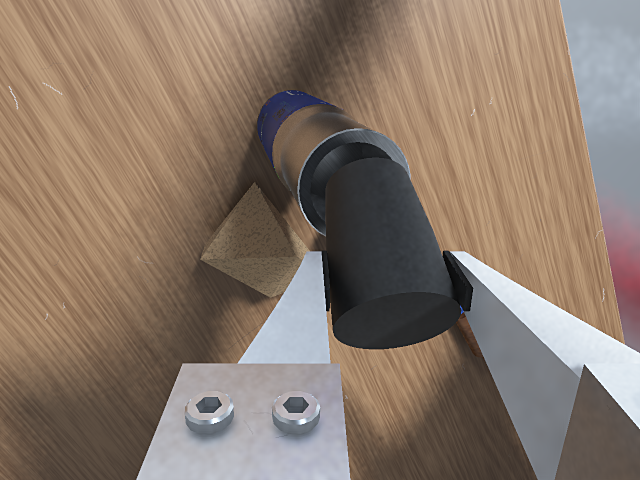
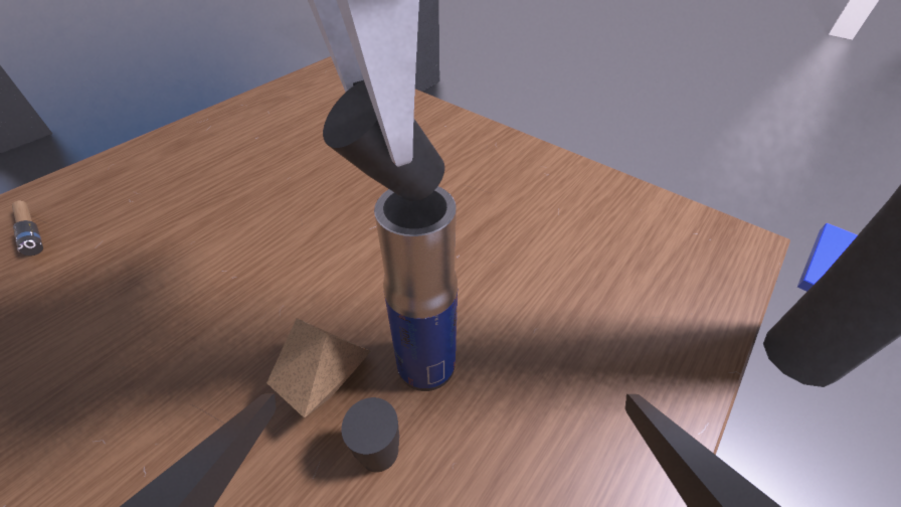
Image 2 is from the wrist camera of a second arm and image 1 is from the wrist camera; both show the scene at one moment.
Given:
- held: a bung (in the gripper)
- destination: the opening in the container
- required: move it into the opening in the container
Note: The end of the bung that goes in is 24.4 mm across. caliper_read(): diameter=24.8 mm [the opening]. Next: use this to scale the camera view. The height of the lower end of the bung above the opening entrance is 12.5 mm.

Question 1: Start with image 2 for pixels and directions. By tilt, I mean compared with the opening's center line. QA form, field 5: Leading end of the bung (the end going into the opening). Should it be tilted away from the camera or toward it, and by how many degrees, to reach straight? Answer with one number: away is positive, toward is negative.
-11°
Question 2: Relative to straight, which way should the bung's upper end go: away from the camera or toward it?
Its upper end should go away from the camera.
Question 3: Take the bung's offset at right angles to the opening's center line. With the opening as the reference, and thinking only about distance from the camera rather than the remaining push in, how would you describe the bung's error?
Further from the camera than the target
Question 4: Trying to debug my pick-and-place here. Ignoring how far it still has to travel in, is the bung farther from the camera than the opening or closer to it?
Farther
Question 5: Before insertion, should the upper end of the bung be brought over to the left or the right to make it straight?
right
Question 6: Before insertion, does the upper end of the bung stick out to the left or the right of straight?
left
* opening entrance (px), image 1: (355,188)
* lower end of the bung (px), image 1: (366,187)
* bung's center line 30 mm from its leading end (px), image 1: (390,295)
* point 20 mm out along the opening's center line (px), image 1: (377,209)
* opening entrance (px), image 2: (415,206)
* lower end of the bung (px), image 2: (421,177)
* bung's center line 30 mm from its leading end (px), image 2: (368,125)
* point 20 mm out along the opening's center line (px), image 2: (412,163)
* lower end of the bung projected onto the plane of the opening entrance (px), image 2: (422,203)
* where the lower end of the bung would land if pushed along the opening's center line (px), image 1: (353,175)
